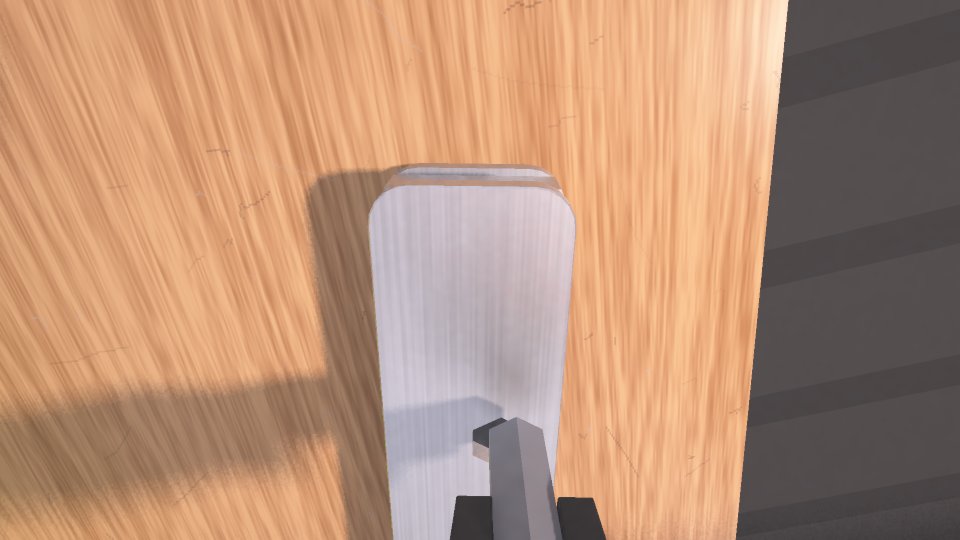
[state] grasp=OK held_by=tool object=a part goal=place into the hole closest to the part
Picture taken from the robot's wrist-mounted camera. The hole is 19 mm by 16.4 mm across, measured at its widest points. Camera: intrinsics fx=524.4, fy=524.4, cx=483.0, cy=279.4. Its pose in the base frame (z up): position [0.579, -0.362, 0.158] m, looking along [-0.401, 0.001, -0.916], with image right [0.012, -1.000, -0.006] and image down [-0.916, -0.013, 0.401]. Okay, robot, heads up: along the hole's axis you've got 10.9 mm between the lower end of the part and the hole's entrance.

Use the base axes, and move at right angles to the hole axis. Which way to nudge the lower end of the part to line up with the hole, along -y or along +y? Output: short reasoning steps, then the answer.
Move right ≈ -4.2 mm, along [0.07, -1.00, 0.00]
Move farther from the camera ≈ 10.7 mm, along [-1.00, -0.07, 0.00]
y: -4.2 × -1.0 + 10.7 × -0.07 = 3.5 mm
=> +y

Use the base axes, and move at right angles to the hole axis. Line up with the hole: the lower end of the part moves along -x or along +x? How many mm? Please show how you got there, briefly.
Move right ≈ -4.2 mm, along [0.07, -1.00, 0.00]
Move farther from the camera ≈ 10.7 mm, along [-1.00, -0.07, 0.00]
x: -4.2 × 0.07 + 10.7 × -1.0 = -11.0 mm
=> -x, 11.0 mm

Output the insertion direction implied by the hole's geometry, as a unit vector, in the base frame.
[0.00, 0.00, -1.00]

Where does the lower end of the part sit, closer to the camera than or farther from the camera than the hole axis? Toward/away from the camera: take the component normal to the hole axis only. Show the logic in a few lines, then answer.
Tip at (515, 438), hole at (500, 443)
Gap along the axis ≈ 10.9 mm
Pushed straight in, it lands at (513, 413)
Its miss has a component of 29.3 px closer to the camera
Scale that way ≈ 2.74 px/mm
Offset = 29.3 / 2.74 = 10.7 mm
=> Closer

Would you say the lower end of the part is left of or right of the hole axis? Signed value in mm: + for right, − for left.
+4.2

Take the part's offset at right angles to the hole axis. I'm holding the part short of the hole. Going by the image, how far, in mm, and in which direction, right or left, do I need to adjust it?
4.2 mm, left

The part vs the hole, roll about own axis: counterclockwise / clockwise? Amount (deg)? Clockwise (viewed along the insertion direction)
0 degrees

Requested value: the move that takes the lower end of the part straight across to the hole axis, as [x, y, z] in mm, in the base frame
[-11.0, 3.4, 0.0]
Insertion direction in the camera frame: [0.01, -0.40, 0.92]
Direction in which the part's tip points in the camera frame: [-0.02, -0.40, 0.92]
